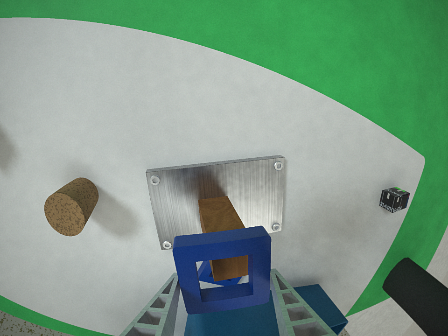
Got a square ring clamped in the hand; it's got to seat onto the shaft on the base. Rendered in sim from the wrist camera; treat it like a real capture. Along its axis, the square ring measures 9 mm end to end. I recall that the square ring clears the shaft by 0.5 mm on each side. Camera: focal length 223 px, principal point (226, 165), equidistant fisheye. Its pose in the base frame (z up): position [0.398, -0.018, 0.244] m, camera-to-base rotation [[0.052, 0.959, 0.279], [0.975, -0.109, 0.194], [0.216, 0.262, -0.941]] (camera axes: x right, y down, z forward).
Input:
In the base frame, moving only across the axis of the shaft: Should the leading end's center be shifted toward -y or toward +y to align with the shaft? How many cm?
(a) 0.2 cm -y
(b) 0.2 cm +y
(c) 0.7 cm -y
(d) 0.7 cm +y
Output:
d

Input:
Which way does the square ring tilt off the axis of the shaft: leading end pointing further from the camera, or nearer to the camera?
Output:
further

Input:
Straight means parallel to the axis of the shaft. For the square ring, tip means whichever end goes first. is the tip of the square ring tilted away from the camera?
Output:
yes

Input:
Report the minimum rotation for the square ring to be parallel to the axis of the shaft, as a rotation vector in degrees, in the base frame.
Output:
[-4, 5, 0]

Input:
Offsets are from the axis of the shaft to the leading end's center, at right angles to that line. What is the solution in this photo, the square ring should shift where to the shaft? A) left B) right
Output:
B

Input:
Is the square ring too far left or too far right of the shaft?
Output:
left

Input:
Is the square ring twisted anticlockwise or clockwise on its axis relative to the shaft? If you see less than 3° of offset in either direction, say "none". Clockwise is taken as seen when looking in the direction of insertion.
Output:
none

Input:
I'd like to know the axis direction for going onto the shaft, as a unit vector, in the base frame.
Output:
[0.00, 0.00, -1.00]

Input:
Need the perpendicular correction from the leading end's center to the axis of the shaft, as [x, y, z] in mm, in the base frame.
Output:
[8.0, 6.8, 0.0]

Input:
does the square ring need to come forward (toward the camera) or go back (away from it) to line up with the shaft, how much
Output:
back, 9 mm

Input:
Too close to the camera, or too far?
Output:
Too close.

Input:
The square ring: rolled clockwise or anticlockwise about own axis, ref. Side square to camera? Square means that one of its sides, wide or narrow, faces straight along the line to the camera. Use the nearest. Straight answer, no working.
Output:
clockwise

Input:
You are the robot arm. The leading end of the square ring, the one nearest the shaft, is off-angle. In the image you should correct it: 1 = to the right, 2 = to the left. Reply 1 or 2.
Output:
2

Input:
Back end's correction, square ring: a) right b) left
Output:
a
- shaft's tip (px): (233, 263)
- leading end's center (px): (222, 267)
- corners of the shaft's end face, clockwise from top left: (210, 250), (254, 242), (253, 273), (214, 281)
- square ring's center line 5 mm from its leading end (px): (224, 274)
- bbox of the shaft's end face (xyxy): [210, 242, 254, 281]
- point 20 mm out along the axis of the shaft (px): (245, 293)
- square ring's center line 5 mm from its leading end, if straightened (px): (225, 275)
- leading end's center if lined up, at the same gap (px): (239, 277)
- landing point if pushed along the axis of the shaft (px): (218, 253)
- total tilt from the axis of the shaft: 6°
